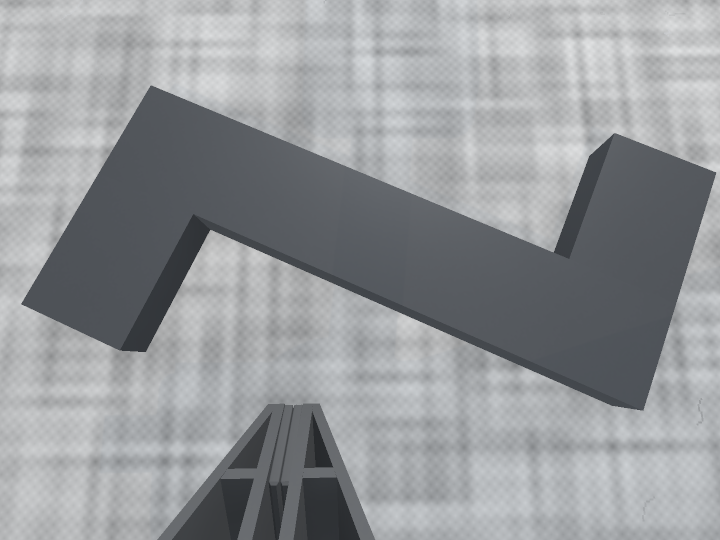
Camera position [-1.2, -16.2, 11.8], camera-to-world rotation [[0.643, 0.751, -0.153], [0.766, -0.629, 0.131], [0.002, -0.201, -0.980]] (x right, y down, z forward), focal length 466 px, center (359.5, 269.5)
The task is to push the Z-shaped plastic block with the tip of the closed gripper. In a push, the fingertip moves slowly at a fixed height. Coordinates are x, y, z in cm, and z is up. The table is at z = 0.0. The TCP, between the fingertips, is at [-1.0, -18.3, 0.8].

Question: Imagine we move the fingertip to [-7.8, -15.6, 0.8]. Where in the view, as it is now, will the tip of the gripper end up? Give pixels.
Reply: [211, 146]

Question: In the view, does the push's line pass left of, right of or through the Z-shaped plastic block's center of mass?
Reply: Left of it

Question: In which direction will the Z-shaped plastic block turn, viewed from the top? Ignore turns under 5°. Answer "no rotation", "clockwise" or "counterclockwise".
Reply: clockwise
